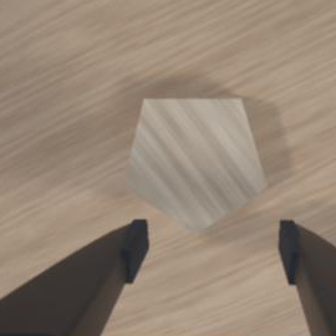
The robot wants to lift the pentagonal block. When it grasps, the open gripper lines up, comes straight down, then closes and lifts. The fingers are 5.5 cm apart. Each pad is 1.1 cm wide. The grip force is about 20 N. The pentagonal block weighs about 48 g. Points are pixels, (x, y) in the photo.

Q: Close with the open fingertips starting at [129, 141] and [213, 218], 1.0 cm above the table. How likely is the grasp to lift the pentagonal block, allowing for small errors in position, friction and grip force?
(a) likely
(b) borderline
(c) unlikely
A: a
